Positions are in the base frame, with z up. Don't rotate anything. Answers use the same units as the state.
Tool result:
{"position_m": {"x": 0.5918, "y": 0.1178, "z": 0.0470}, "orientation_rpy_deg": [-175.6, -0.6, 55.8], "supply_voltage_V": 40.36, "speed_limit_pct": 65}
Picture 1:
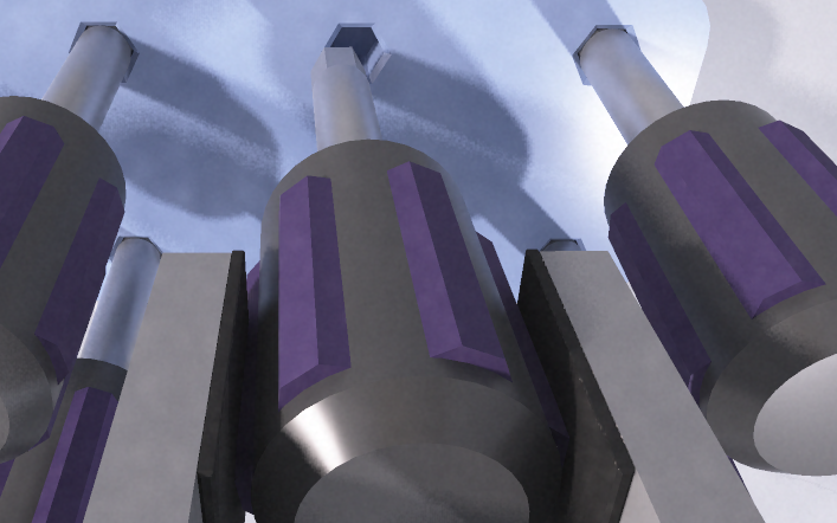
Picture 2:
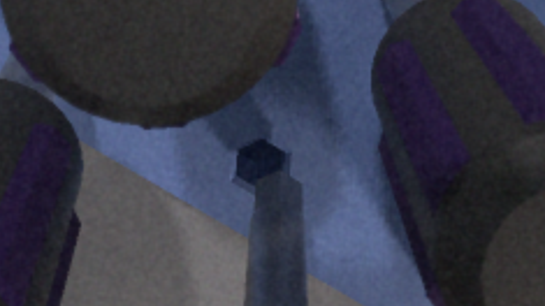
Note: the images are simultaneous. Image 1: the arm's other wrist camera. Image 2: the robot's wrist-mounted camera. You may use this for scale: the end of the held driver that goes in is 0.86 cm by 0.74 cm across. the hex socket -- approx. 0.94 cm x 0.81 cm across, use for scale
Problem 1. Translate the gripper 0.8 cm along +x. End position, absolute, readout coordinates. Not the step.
{"x": 0.5998, "y": 0.1178, "z": 0.0470}
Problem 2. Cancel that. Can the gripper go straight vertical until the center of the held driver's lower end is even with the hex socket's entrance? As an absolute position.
{"x": 0.5918, "y": 0.1178, "z": 0.0411}
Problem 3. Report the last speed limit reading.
65%
